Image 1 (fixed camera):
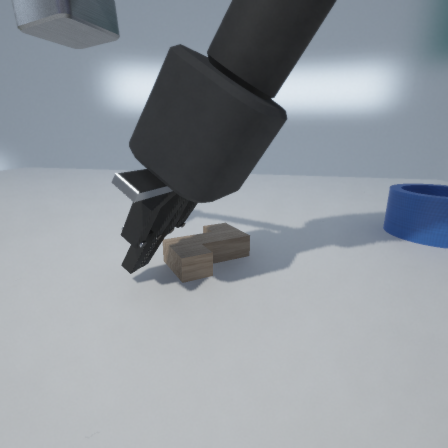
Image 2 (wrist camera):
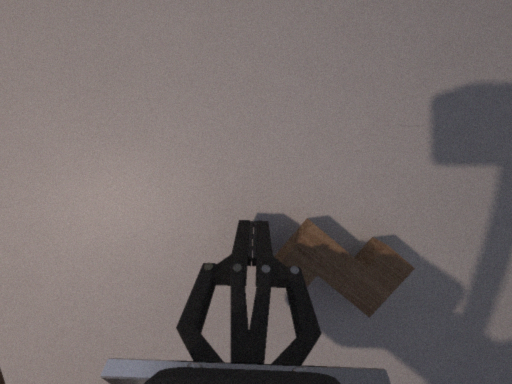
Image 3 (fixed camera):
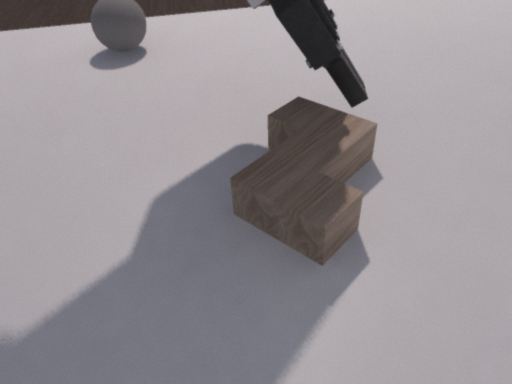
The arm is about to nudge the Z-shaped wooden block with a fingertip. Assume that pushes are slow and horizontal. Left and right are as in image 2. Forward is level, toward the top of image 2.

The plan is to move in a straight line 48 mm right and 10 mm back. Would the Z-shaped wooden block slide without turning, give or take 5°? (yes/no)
no
